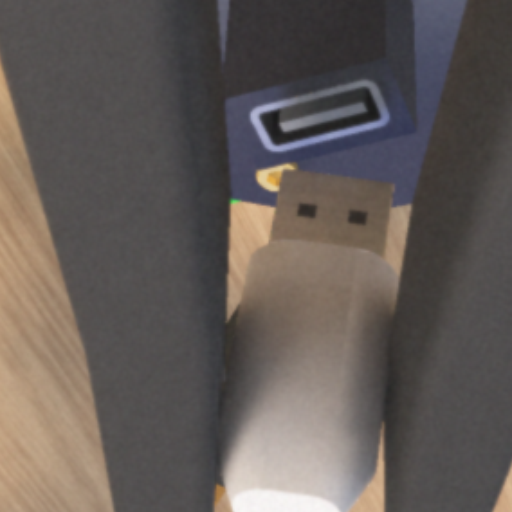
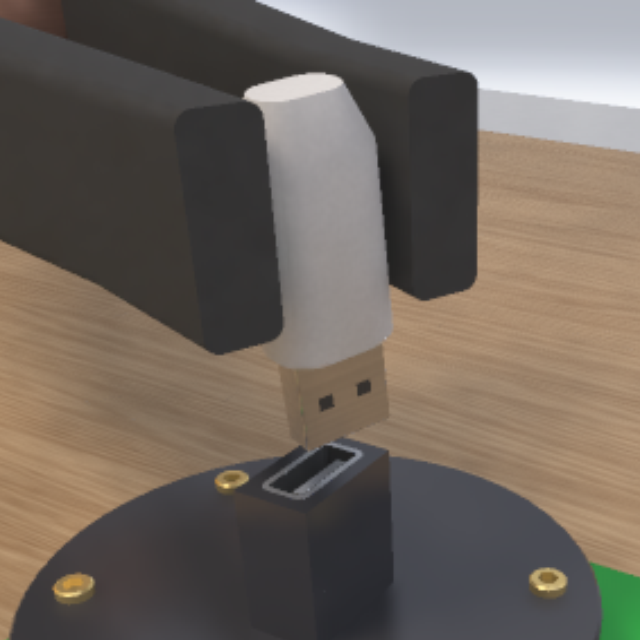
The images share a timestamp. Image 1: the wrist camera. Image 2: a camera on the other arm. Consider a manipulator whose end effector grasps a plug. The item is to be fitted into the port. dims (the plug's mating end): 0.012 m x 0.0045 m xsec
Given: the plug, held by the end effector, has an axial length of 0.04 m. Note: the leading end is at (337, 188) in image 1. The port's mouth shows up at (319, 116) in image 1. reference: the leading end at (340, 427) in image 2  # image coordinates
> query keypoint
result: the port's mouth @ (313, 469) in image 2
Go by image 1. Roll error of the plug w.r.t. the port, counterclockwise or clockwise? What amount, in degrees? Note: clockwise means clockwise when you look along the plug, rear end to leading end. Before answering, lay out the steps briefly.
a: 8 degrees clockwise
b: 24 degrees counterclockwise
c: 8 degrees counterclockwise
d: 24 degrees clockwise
Across its leading end, its midline runs from (281, 180) to (392, 195)
Matched to the port, that would run from (285, 196) to (390, 180)
So it's rolled about 24° clockwise
So: d
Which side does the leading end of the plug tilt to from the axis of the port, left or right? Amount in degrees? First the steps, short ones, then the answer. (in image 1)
Leading end at (337, 188)
30 mm back along its center line: (300, 418)
If it were straight, that would be at (333, 412)
The difference has a component of 32.2 px left
At about 10.47 px/mm, that's 32.2 / 10.47 = 3.1 mm
Its rear end leans asin(3.1 / 30) = 6° that way, so its leading end points right
So: 6 degrees right
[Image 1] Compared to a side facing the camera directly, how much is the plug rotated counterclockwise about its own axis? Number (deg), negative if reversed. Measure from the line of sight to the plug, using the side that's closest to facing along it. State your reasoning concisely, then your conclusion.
Across its leading end, its midline runs from (281, 180) to (392, 195)
Square to the camera, that would run from (281, 179) to (392, 196)
So it's rolled about 2° counterclockwise
So: 2
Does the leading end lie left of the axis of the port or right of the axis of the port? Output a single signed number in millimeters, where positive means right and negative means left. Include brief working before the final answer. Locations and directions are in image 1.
Leading end at (337, 188), port at (319, 116)
Gap along the axis ≈ 6.9 mm
Pushed straight in, it lands at (337, 143)
Its miss has a component of 18.4 px right
Scale that way ≈ 9.19 px/mm
Offset = 18.4 / 9.19 = 2.0 mm
So: 2.0
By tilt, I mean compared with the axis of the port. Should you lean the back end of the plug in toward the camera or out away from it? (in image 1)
toward
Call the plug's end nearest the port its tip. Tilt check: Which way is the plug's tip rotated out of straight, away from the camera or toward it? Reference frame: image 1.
The tip is rotated 3° toward the camera.
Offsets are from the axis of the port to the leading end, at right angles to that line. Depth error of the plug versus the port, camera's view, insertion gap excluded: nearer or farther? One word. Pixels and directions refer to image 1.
farther
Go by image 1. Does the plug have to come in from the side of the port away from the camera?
Yes
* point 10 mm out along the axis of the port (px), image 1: (318, 182)
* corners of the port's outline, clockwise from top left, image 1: (256, 113), (368, 85), (383, 119), (273, 146)
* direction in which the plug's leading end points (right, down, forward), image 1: [0.12, -0.79, 0.60]
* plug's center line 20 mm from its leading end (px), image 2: (320, 277)
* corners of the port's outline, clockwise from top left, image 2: (267, 486), (326, 444), (358, 453), (300, 496)
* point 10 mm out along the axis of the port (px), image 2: (307, 399)
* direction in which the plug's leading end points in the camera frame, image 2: [0.04, 0.77, 0.63]
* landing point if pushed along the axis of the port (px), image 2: (343, 476)
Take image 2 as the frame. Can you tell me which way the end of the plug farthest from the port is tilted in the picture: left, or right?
Left
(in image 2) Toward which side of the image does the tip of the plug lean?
Right
